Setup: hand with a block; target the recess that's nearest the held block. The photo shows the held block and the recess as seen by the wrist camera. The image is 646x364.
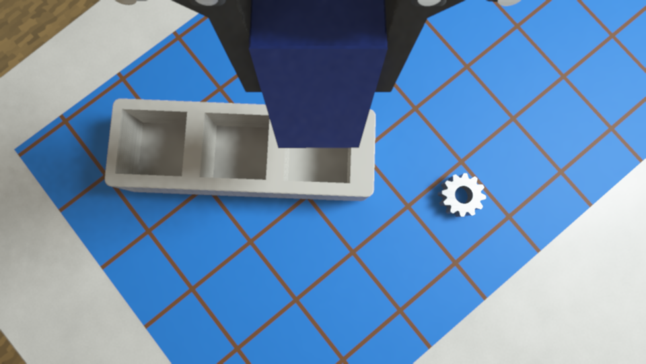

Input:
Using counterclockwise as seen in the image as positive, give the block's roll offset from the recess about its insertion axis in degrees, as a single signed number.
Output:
3

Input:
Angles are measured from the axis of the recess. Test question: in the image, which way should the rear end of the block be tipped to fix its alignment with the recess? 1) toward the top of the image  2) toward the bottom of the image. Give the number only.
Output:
2

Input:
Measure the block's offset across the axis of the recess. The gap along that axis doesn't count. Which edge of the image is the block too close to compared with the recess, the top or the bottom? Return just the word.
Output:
top
